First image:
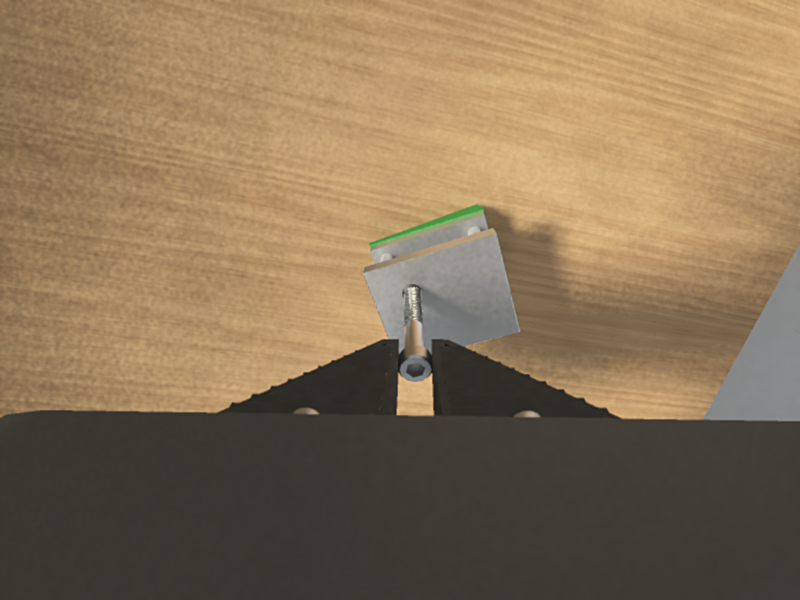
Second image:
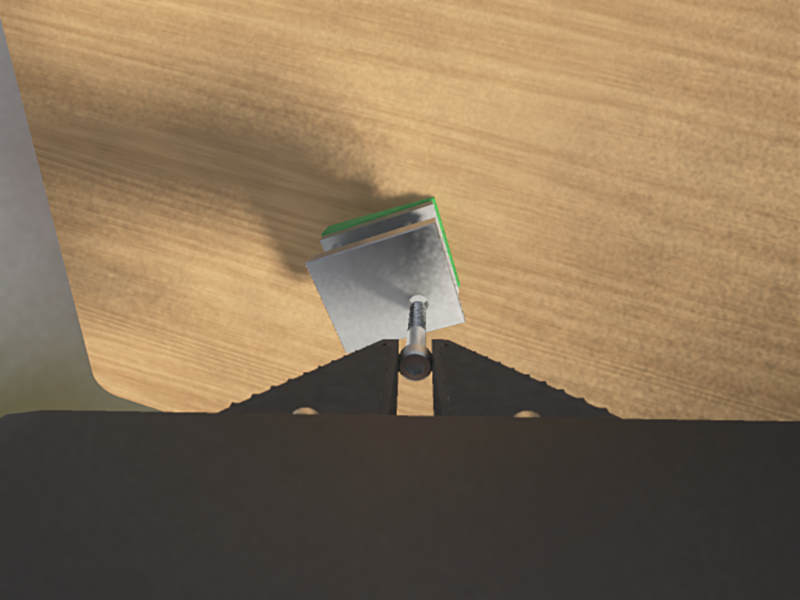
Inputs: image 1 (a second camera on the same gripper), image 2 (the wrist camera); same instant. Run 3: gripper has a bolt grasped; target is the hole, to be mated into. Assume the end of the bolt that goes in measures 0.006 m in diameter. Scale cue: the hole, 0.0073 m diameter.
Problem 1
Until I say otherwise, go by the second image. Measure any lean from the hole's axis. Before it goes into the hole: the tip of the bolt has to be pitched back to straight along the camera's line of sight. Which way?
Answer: Toward the lens
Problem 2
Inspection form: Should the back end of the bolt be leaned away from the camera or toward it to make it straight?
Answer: The back end should be leaned 5.2° away from the camera.
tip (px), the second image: (417, 308)
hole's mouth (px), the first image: (412, 293)
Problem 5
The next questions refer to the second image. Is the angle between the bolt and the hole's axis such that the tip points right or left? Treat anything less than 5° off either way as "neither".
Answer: neither
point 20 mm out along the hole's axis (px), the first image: (411, 319)
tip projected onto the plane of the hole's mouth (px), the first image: (412, 291)
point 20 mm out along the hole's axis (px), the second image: (418, 333)
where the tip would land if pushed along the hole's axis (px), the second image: (417, 305)
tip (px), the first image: (412, 293)
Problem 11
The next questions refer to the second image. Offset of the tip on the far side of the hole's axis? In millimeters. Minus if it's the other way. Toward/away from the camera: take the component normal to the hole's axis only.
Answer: +0.6
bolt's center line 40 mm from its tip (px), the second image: (415, 365)
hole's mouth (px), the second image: (418, 304)
